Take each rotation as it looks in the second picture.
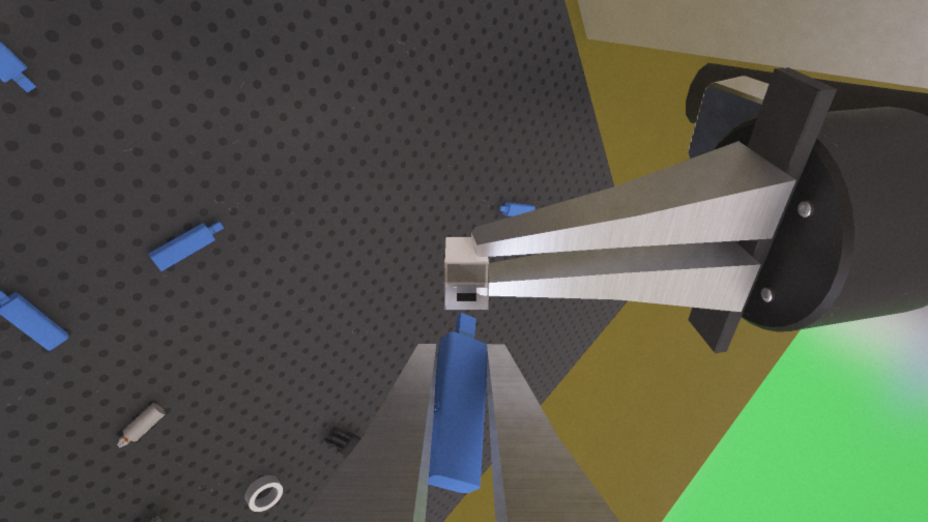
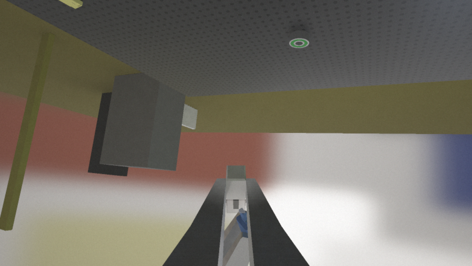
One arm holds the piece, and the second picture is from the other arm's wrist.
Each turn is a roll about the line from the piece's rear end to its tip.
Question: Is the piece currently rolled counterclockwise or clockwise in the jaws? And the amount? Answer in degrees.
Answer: Counterclockwise, 31 degrees
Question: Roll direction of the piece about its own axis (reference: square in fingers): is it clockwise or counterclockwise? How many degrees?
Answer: Counterclockwise, 31 degrees
